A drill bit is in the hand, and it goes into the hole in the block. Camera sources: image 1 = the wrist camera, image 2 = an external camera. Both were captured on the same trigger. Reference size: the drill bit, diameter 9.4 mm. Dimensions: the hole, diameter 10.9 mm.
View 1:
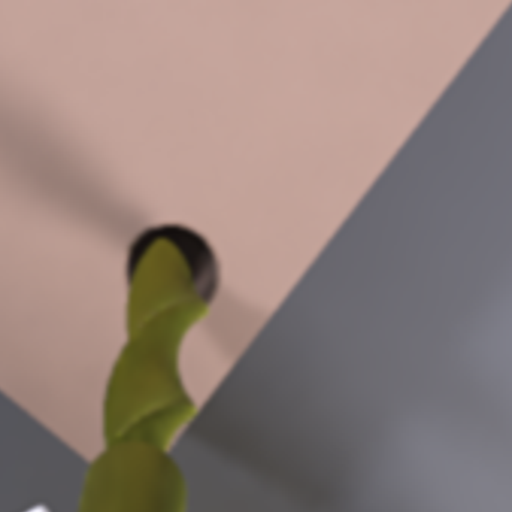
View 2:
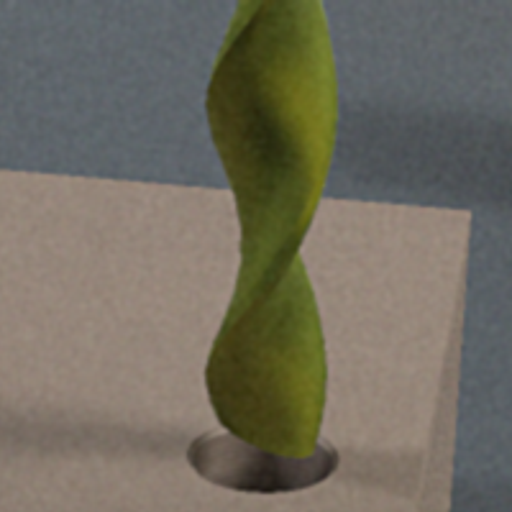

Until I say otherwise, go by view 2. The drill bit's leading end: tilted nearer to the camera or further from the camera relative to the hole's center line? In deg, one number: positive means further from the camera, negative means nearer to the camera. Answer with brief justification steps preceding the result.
Leading end at (264, 431)
30 mm back along its center line: (272, 87)
If it were straight, that would be at (275, 58)
The difference has a component of 23.9 px nearer to the camera
At about 4.99 px/mm, that's 23.9 / 4.99 = 4.8 mm
Its back end leans asin(4.8 / 30) = 9° that way, so its leading end points further from the camera
So: 9
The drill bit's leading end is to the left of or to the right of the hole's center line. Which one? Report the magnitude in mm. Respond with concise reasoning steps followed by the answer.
Leading end at (264, 431), hole at (263, 456)
Gap along the axis ≈ 2.2 mm
Pushed straight in, it lands at (263, 455)
Its miss has a component of 0.8 px to the right
Scale that way ≈ 12.91 px/mm
Offset = 0.8 / 12.91 = 0.1 mm
So: right, 0.1 mm
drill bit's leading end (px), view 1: (172, 275)
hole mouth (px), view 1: (171, 271)
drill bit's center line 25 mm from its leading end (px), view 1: (155, 373)
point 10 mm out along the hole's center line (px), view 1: (173, 295)
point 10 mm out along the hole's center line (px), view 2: (266, 340)
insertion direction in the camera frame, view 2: [-0.05, 0.85, 0.52]
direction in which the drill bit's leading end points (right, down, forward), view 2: [-0.05, 0.76, 0.65]
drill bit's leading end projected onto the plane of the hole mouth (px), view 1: (172, 270)
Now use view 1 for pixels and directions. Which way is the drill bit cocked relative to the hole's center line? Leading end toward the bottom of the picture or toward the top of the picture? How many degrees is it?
up, 8 degrees
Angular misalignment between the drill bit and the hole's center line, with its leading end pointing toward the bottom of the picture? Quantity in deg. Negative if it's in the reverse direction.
-8
